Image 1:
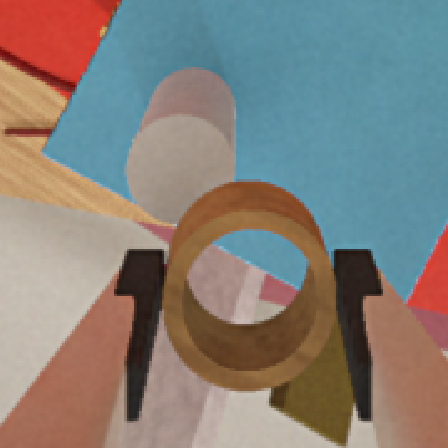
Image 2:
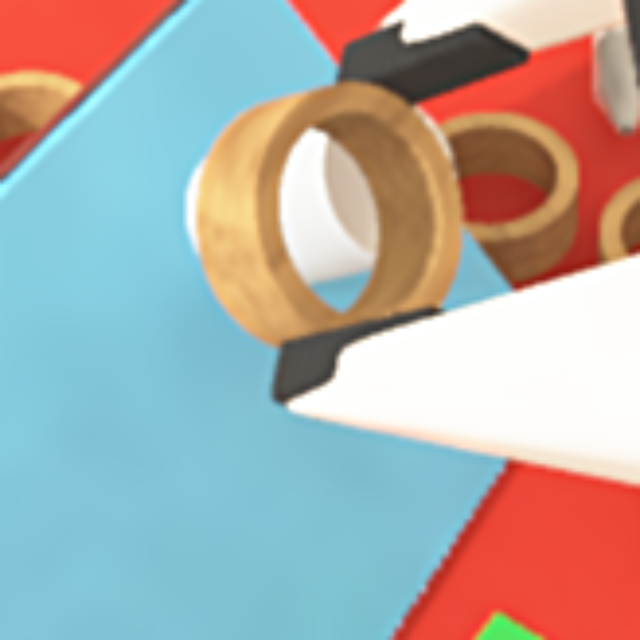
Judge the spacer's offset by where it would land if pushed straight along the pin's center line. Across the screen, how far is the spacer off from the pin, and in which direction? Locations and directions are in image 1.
14.7 mm to the right
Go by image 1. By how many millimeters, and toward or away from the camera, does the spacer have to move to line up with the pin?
14.1 mm toward the camera.
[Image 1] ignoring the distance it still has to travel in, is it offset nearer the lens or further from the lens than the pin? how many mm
further from the lens, 14.1 mm
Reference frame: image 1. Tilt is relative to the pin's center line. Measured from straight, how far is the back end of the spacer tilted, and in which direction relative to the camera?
3°, toward the camera
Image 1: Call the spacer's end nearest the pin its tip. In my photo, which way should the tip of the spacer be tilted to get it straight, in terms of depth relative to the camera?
Toward the camera
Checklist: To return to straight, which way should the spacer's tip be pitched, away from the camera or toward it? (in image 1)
The tip should be pitched 3° toward the camera.
